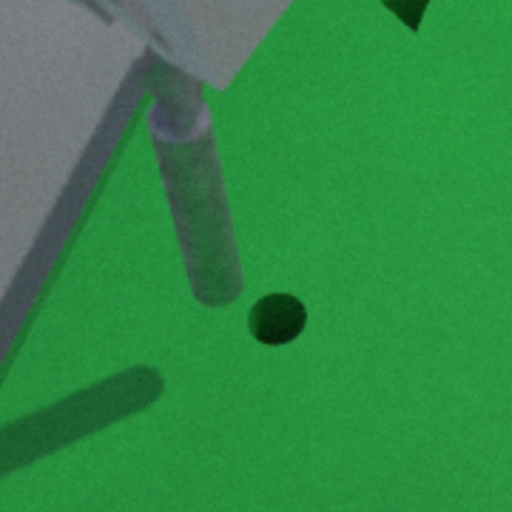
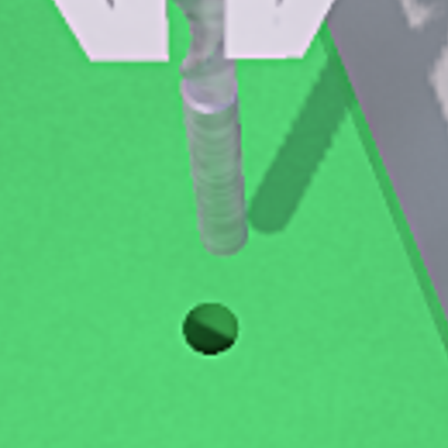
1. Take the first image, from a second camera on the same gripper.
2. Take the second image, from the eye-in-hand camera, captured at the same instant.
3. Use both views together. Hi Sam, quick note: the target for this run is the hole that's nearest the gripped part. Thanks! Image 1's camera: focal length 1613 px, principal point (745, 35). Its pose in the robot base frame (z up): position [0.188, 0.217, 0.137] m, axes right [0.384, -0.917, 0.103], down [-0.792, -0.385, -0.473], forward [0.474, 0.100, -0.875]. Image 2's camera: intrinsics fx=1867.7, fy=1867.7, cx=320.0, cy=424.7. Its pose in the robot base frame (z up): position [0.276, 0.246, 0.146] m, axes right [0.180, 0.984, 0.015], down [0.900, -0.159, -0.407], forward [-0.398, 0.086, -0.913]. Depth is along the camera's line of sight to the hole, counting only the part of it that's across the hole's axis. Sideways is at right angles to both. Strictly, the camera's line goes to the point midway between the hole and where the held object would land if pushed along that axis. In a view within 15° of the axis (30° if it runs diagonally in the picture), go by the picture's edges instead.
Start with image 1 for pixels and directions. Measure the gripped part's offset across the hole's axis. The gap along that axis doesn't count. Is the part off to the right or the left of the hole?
It's off to the left.
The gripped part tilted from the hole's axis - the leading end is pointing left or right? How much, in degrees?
Left, 2.1°
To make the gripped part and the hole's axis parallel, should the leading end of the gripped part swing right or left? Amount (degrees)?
Right, 2.1°
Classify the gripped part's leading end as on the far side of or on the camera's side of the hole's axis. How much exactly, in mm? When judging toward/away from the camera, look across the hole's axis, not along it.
Camera's side, 1.0 mm
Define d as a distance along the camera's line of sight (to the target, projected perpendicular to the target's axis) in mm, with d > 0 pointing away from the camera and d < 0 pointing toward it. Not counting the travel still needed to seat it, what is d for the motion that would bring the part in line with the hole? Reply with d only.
1.0
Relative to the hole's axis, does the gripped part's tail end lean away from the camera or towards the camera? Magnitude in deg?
Towards, 1.5°
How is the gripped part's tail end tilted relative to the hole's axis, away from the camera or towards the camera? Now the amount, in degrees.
Towards, 1.5°
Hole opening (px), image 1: (277, 318)
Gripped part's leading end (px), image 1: (218, 286)
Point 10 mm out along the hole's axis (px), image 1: (260, 255)
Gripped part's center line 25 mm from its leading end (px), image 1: (171, 85)
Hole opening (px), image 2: (210, 328)
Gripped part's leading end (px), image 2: (224, 236)
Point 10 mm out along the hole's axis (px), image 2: (210, 275)
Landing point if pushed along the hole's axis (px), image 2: (223, 289)
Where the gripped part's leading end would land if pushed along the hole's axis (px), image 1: (237, 345)
